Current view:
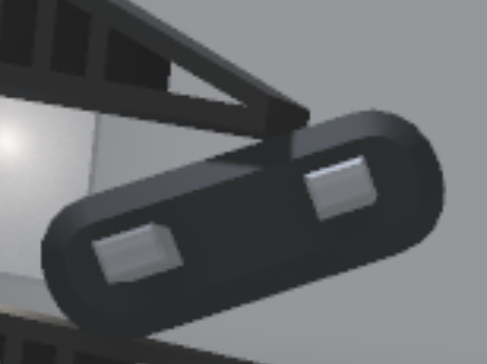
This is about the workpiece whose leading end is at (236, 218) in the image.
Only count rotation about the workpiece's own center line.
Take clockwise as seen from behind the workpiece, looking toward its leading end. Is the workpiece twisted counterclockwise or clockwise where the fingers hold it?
clockwise
